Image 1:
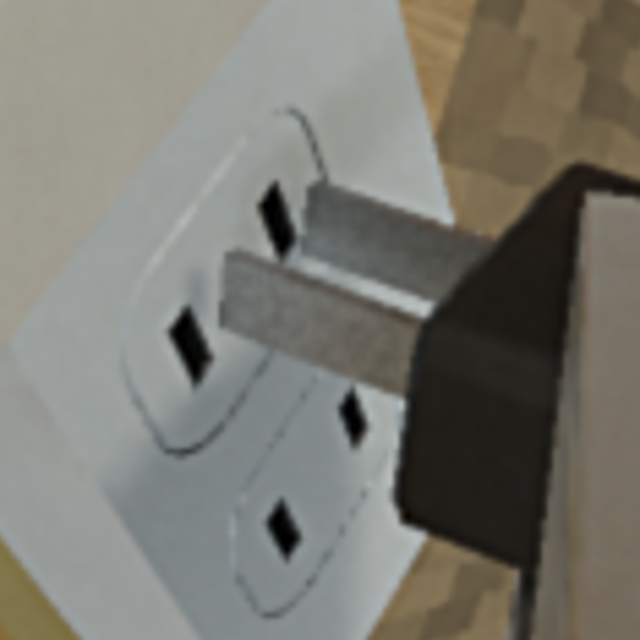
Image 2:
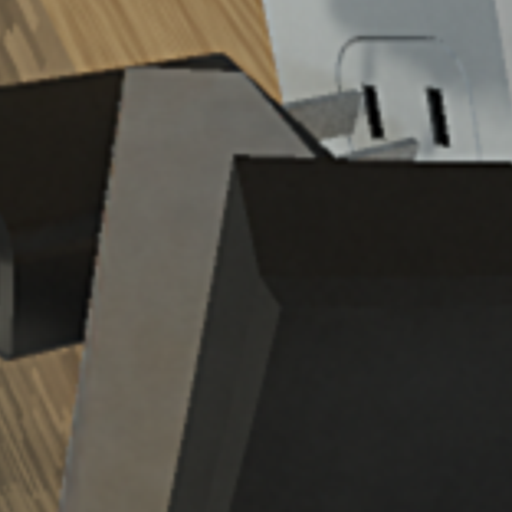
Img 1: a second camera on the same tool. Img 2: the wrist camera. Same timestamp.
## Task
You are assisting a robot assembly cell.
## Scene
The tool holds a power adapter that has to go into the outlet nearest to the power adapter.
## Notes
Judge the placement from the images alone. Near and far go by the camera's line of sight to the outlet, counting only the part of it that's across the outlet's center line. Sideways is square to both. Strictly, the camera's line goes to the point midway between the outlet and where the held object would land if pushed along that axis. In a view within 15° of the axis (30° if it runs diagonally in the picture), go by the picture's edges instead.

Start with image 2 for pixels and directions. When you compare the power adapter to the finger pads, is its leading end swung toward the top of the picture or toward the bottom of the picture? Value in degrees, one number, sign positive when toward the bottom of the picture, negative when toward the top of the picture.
0
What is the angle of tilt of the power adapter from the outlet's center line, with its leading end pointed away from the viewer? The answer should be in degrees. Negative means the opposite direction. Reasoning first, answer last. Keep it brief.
If it were straight, the power adapter would be seen about 52° from end-on
It's seen about 53° from end-on
Its back end leans 53 - 52 = 1° away from the viewer, so its leading end points toward the viewer
=> -1
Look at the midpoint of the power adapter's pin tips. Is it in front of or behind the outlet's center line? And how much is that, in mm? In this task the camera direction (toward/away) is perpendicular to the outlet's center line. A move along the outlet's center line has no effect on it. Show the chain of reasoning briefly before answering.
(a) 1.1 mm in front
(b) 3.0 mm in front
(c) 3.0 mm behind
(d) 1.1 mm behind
Image 2: leading end at (384, 134), outlet at (404, 114)
Image 1: leading end at (266, 250), outlet at (235, 283)
Let g be the gap along the axis, d the offset away from image 2's camera, and s the offset downward in image 2
s ≈ 1.4 mm
In image 2 it looks 3.5 mm out along the axis: 0.77 g + 0.64 d = 3.5
In image 1 it looks -3.2 mm across the axis (down is positive): -0.99 d - 0.17 s = -3.2
Solving: g = 2.1 mm, d = 3.0 mm
=> c
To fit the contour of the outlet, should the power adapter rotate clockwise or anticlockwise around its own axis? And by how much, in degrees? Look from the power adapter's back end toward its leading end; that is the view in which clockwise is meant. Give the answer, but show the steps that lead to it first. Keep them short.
Across its leading end, its midline runs from (379, 154) to (389, 114)
Matched to the outlet, that would run from (386, 157) to (382, 111)
So it's rolled about 26° clockwise
=> anticlockwise, 26°
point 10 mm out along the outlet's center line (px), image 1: (345, 324)
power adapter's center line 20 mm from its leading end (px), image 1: (507, 338)
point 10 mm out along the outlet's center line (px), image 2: (347, 137)
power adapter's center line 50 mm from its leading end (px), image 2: (27, 211)
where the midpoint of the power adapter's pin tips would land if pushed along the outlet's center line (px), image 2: (395, 130)
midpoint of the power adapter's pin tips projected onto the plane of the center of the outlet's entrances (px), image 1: (244, 242)
